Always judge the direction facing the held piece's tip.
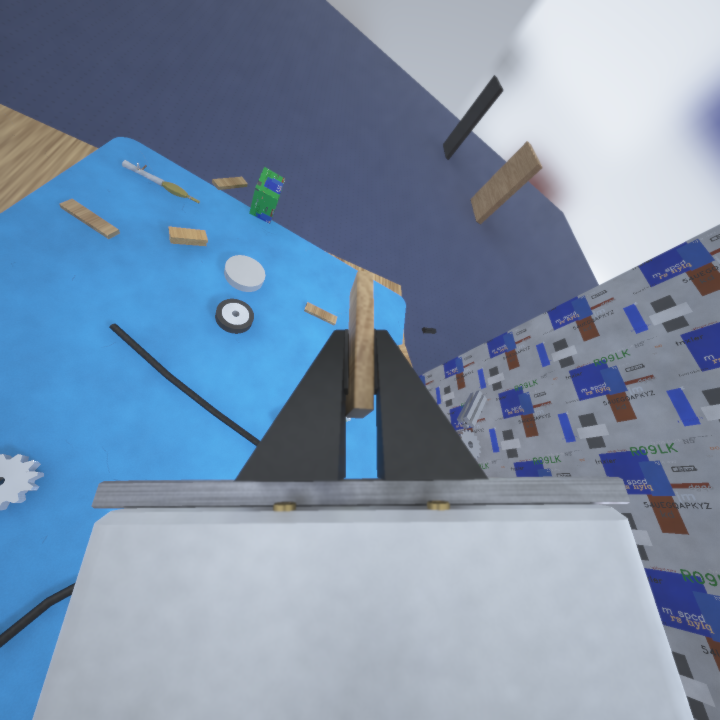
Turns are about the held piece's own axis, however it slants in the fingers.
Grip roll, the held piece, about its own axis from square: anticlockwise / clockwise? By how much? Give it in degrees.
anticlockwise, 14°

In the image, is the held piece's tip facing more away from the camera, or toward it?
away
